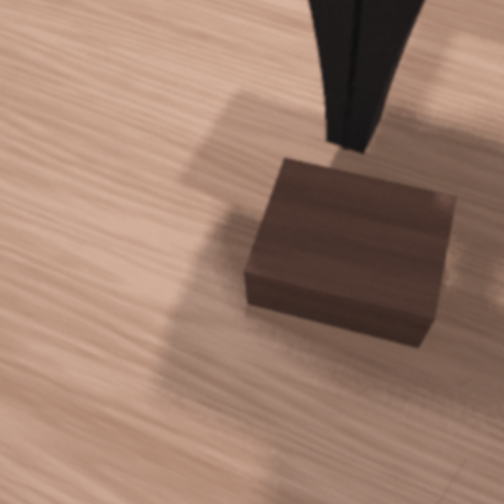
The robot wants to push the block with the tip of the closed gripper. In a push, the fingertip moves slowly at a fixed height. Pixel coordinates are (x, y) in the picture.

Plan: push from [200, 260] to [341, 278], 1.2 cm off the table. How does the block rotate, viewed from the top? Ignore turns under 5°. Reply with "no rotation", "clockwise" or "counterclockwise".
counterclockwise
